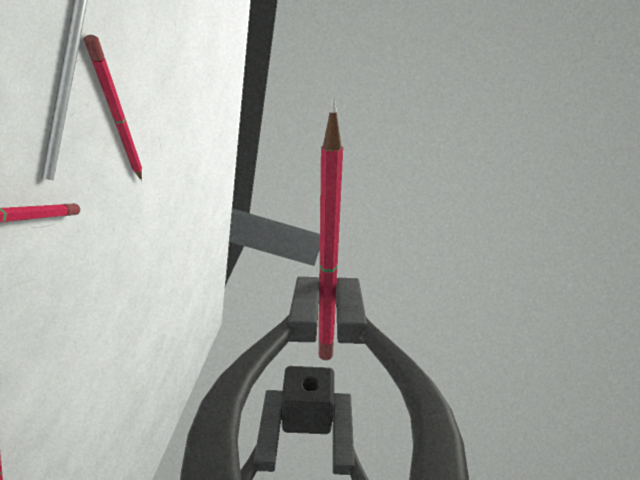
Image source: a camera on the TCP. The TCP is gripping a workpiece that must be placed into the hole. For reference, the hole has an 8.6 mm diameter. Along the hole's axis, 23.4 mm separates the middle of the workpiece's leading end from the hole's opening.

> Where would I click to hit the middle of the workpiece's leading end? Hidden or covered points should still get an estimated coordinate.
[325, 355]
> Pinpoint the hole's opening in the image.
[310, 383]
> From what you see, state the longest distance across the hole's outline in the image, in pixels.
16 px
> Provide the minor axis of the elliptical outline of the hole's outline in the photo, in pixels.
14 px
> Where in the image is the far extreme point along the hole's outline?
[311, 377]
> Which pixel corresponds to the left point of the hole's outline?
[302, 383]
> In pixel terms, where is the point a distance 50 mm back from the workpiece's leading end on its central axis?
[327, 283]
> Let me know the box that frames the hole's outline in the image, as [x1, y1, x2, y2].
[302, 377, 318, 390]
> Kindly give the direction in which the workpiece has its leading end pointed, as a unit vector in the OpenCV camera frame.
[-0.02, 0.81, 0.59]
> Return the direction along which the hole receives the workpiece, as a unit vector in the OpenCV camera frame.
[-0.05, 0.81, 0.59]
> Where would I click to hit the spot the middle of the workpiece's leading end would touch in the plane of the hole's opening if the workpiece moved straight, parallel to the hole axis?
[323, 382]
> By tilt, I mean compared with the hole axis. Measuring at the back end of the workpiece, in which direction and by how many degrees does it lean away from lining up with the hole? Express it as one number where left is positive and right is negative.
+2°
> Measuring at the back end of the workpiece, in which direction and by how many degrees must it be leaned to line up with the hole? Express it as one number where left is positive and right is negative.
-2°
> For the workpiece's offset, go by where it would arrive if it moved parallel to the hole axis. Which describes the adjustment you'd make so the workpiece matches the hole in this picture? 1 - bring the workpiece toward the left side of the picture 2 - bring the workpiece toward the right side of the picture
1
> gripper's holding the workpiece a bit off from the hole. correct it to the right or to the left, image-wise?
to the left
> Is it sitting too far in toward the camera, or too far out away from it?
Too far out away from it
